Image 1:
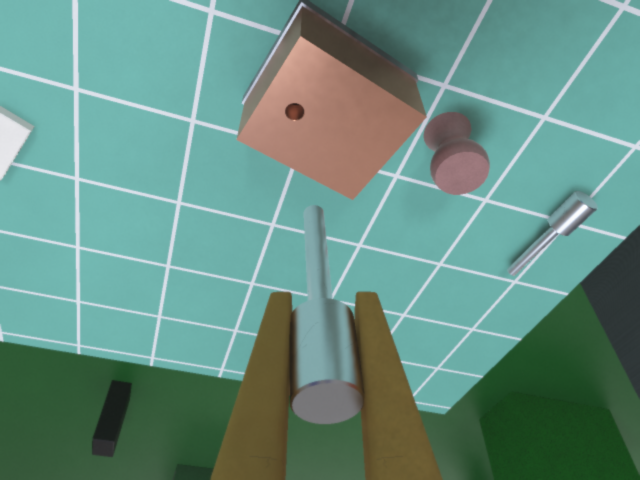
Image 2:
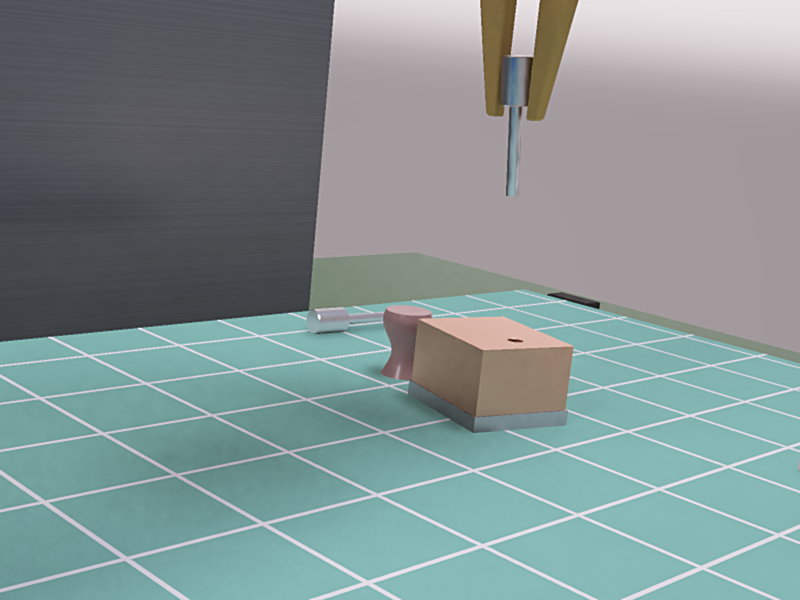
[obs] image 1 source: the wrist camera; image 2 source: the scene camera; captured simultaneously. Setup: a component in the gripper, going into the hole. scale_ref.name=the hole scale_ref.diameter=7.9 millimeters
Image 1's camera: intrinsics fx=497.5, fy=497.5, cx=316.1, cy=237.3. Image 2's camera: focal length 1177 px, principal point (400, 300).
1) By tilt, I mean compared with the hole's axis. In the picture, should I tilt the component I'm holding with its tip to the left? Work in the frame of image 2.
Yes
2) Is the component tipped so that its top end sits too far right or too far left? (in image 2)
left
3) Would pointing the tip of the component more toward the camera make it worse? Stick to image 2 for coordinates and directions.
No
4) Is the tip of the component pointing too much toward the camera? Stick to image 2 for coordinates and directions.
No
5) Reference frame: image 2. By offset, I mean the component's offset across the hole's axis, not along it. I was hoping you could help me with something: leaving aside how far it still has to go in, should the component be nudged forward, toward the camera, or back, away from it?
back
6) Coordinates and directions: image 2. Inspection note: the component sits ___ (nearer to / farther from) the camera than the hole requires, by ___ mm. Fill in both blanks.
Nearer to, 1.9 mm
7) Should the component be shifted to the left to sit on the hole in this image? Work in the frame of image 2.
No
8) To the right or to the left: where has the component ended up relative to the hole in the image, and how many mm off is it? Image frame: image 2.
To the left, 9.7 mm
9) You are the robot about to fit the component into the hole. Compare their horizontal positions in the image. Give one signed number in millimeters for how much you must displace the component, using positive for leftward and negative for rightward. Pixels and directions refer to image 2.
-9.7 mm
